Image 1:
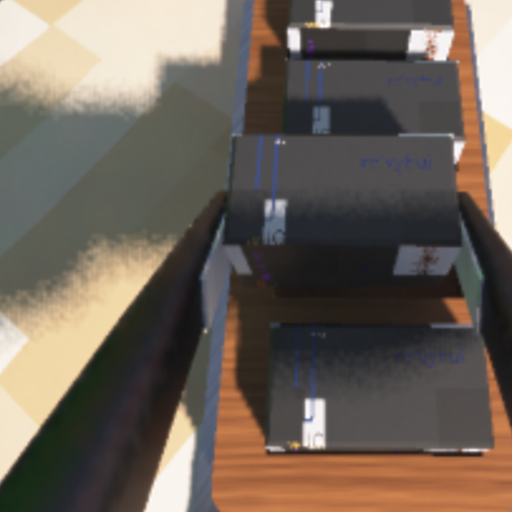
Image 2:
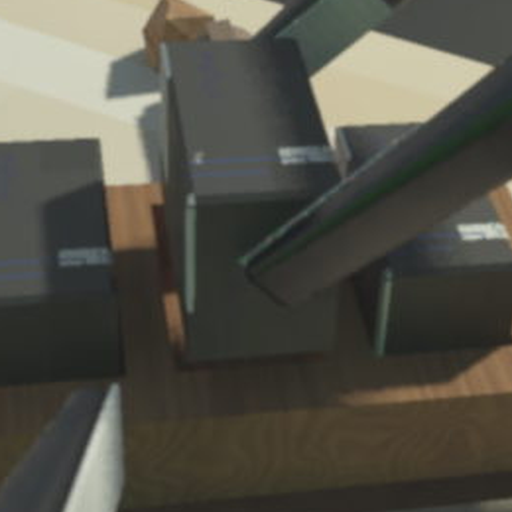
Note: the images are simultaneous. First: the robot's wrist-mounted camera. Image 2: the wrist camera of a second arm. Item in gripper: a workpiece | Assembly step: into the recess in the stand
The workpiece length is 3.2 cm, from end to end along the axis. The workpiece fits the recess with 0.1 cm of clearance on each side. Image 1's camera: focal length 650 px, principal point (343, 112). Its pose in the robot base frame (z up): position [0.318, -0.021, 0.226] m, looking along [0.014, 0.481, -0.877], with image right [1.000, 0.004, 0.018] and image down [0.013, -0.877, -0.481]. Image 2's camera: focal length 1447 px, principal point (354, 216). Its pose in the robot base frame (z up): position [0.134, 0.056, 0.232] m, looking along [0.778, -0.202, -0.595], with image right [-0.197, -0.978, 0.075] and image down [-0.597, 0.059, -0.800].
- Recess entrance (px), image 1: (371, 246)
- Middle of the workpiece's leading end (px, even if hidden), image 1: (342, 238)
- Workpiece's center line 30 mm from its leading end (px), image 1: (342, 189)
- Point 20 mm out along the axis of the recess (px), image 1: (376, 218)
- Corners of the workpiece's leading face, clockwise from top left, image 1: (255, 195), (429, 196), (435, 283), (249, 282)
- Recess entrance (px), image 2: (233, 277)
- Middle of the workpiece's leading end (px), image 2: (241, 270)
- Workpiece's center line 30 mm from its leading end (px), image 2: (247, 121)
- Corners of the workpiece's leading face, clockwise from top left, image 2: (166, 198), (283, 192), (325, 350), (193, 361)
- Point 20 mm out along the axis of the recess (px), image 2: (236, 184)
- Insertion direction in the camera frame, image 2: [-0.08, 0.80, 0.59]
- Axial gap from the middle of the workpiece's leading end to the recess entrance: 7 mm
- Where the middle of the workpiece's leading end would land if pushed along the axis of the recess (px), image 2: (240, 303)
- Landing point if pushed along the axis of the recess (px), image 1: (341, 247)
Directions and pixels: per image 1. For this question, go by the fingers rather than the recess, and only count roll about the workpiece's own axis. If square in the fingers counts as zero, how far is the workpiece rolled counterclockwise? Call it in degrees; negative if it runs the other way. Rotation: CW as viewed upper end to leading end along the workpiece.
0
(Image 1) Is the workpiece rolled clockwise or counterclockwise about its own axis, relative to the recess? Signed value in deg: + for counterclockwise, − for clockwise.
0
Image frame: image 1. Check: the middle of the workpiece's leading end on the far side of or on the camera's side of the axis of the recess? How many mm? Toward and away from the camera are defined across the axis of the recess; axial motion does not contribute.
Camera's side, 1 mm
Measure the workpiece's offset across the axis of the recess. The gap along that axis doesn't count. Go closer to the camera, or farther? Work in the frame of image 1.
Farther.
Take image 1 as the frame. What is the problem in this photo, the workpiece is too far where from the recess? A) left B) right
A
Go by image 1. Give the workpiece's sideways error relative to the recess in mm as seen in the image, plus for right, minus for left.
-7 mm
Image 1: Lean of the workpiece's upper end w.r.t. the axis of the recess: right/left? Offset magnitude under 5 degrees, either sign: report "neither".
neither
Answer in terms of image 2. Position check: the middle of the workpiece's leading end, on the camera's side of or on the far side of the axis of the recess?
Camera's side
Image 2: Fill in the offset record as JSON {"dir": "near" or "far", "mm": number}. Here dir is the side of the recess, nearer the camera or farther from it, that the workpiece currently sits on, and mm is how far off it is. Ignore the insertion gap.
{"dir": "near", "mm": 7}
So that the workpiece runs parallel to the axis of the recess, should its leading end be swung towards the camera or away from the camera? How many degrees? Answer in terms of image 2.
Towards, 1 degree
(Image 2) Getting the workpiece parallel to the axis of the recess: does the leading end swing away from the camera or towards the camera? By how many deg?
Towards, 1 degree
